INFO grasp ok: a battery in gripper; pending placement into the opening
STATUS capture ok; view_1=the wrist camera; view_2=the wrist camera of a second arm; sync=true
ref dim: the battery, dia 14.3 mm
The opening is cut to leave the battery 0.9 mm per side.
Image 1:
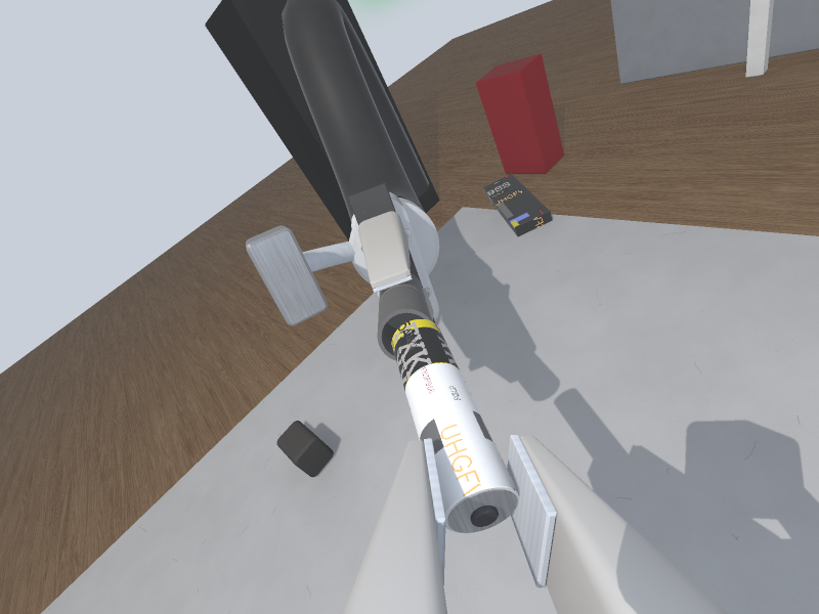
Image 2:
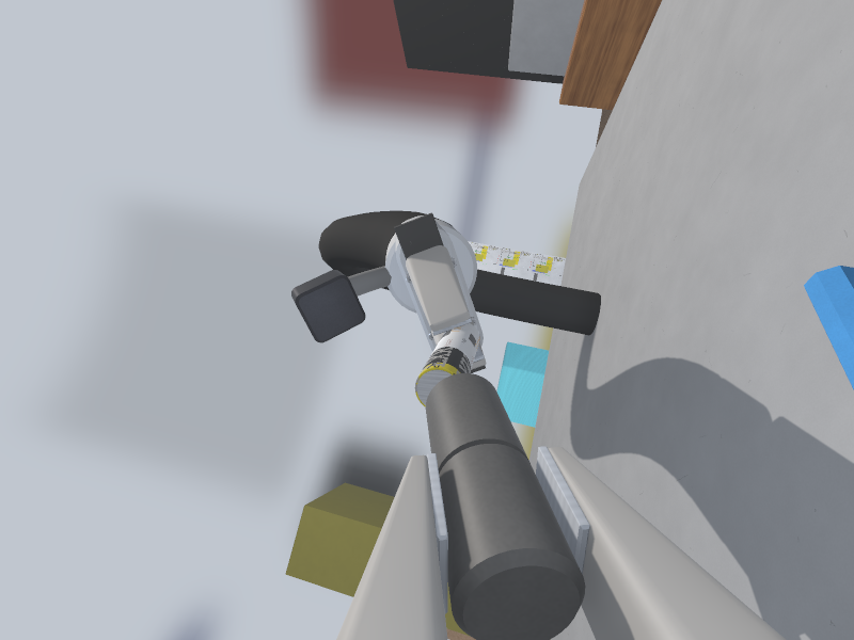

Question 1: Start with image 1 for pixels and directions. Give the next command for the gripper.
Swing the battery's tail end 7° to the left and 16° toward the viewer, pivoting on its tip. Shift the battery 2.8 mm to the left and 5.2 mm away from the viewer. Then guide it straight in.
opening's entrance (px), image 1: (406, 336)
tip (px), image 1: (416, 339)
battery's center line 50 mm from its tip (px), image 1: (483, 512)
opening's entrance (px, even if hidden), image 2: (462, 406)
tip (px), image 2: (438, 390)
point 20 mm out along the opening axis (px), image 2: (452, 370)
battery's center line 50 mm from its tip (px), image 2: (462, 337)
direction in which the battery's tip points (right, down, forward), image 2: [-0.22, 0.26, -0.94]
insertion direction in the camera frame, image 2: [0.07, 0.34, -0.94]
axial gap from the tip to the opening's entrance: 14.9 mm
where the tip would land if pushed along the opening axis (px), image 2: (444, 420)
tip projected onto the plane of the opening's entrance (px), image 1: (412, 320)
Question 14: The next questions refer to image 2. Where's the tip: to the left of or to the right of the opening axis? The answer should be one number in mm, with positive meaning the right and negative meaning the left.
-5.3
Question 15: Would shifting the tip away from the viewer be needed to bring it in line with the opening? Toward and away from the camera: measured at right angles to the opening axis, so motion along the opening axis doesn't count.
no
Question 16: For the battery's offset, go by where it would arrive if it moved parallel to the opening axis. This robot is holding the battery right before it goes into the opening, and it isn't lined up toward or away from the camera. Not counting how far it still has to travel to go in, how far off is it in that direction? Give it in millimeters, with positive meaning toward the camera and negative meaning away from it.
-2.7 mm
